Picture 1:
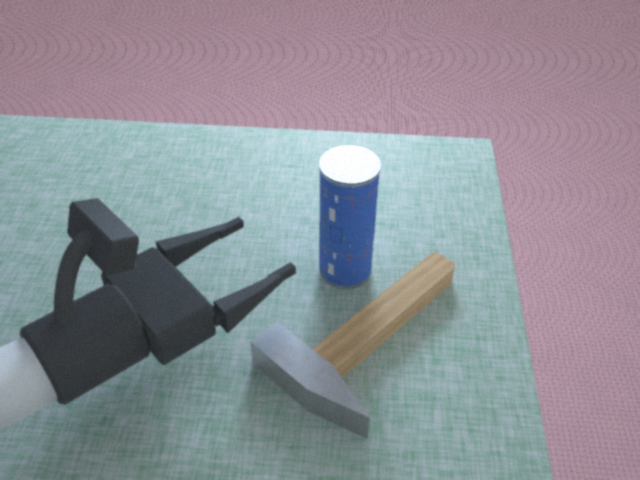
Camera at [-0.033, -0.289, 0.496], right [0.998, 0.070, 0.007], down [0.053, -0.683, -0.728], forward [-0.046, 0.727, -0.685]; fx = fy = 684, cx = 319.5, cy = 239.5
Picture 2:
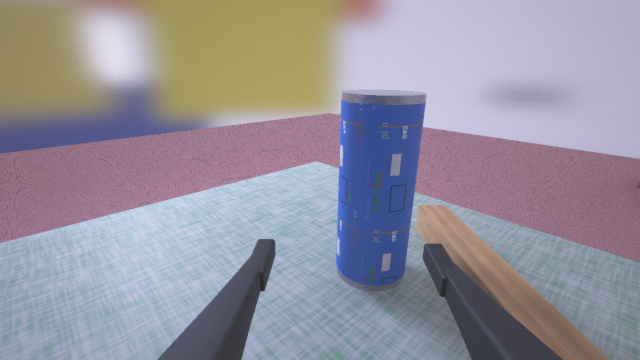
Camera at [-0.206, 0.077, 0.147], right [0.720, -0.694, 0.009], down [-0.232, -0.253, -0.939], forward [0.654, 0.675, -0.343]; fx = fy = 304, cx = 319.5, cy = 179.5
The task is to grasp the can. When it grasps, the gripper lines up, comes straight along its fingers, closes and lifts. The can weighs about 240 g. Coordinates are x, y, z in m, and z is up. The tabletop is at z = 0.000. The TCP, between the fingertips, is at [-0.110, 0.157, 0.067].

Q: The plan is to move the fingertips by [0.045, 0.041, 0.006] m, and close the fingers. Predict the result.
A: A finger hits the can on the way in.

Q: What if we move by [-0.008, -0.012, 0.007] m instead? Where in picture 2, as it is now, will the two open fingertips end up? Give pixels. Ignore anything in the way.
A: [276, 251] and [442, 256]

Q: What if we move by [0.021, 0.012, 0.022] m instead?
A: [292, 187] and [426, 190]

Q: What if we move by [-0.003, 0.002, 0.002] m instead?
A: [267, 244] and [416, 248]

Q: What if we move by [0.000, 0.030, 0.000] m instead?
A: [243, 225] and [372, 228]

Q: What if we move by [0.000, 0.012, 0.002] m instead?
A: [261, 233] and [401, 236]

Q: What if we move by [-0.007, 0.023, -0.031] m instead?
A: [241, 283] and [369, 287]

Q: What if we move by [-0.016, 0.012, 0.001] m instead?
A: [231, 248] and [381, 252]

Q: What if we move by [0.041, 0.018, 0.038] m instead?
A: [313, 149] and [439, 151]
